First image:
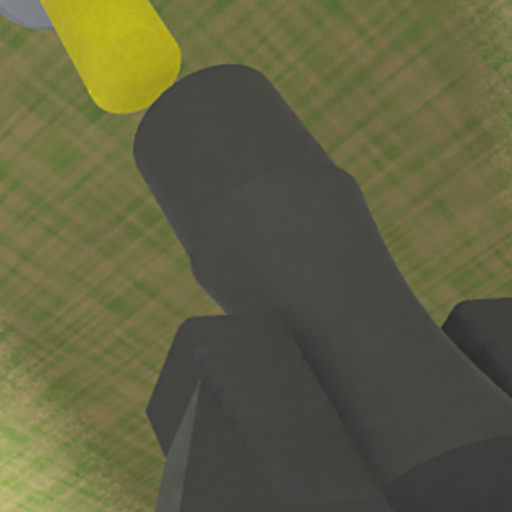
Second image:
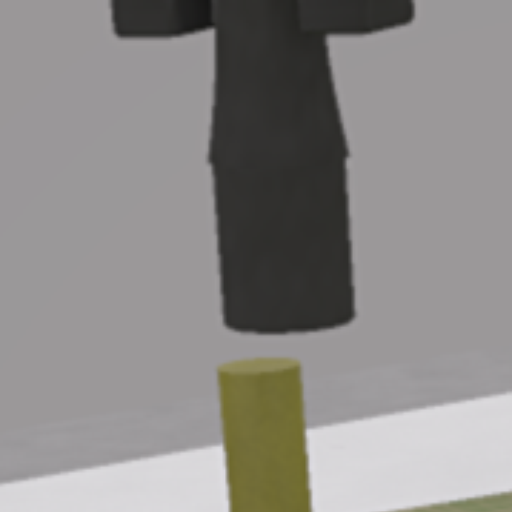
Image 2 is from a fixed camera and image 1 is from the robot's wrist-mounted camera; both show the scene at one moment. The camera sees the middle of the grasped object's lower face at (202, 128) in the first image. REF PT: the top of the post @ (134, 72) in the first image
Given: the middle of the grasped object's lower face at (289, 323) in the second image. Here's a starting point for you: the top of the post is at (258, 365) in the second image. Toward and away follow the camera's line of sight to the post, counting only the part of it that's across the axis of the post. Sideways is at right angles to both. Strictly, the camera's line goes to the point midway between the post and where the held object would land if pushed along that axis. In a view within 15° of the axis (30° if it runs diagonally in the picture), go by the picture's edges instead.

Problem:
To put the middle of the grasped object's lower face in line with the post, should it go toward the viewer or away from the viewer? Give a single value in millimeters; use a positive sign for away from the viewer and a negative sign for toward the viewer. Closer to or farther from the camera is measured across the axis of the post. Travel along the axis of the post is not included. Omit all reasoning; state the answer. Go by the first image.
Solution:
-5.4

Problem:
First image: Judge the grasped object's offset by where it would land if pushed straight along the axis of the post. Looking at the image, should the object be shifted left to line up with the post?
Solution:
Yes

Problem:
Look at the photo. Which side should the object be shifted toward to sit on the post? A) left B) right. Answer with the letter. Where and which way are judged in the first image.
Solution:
A

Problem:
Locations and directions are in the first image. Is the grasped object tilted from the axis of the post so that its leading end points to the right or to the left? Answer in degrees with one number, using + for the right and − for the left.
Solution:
-1

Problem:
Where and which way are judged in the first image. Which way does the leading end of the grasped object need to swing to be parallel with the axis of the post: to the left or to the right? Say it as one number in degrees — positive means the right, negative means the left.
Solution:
1
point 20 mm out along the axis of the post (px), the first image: (221, 216)
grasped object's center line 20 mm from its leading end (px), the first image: (305, 280)
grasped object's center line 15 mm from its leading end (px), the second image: (278, 155)
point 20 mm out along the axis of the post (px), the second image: (240, 146)
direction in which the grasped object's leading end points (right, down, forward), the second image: [0.04, 0.96, 0.29]
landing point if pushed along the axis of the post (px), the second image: (293, 372)
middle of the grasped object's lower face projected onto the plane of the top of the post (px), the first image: (184, 99)

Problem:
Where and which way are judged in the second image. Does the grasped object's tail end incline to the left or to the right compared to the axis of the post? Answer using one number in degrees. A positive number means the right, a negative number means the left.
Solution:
1
